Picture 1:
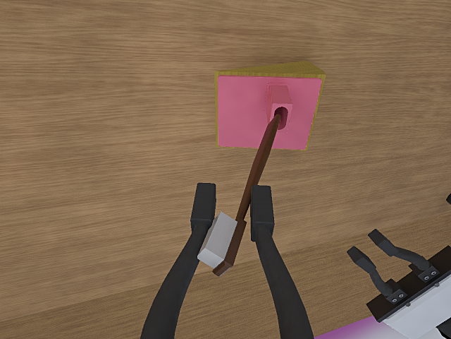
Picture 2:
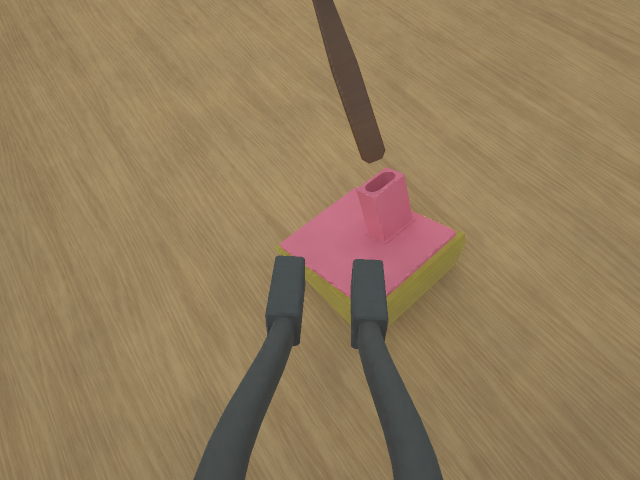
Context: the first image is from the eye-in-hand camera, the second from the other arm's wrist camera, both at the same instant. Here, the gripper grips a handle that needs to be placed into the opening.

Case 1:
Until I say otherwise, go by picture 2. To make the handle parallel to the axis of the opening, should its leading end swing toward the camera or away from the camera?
Away
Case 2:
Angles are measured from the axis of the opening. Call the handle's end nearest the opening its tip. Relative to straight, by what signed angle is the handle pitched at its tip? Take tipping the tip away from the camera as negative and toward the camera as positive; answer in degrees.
+13°
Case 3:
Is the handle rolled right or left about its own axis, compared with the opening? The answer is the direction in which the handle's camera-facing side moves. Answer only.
Left
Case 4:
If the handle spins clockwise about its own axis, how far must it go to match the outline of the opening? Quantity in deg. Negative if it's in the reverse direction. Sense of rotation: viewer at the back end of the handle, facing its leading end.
-28
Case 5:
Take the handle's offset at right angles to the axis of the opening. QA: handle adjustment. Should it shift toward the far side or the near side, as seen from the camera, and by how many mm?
Near side, 8 mm
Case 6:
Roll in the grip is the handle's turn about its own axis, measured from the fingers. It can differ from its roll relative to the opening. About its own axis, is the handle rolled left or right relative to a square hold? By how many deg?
Left, 28°
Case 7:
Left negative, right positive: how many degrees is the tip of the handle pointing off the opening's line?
5°
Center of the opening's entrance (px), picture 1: x=280, y=118
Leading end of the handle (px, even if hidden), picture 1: x=274, y=119
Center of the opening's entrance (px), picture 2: x=380, y=181
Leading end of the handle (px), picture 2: x=375, y=160
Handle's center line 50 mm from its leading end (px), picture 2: x=349, y=80
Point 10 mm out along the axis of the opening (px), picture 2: x=377, y=168
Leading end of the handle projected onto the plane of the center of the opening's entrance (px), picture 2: x=378, y=174
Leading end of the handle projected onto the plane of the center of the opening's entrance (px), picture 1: x=273, y=113
